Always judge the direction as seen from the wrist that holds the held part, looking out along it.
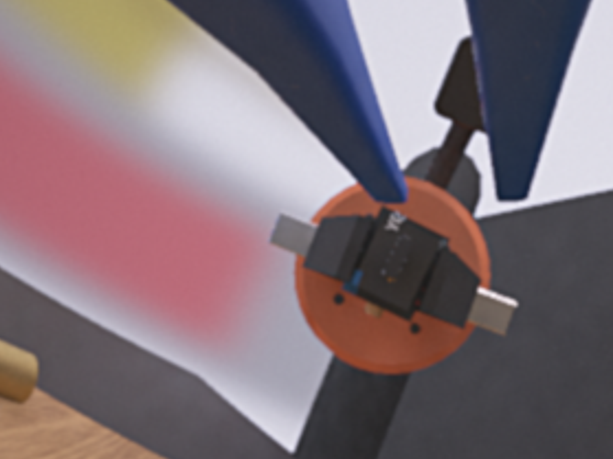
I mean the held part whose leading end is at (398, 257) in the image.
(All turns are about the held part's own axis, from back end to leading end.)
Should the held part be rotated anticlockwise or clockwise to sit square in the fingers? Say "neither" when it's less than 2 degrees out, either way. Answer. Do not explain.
clockwise

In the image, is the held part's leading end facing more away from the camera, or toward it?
toward
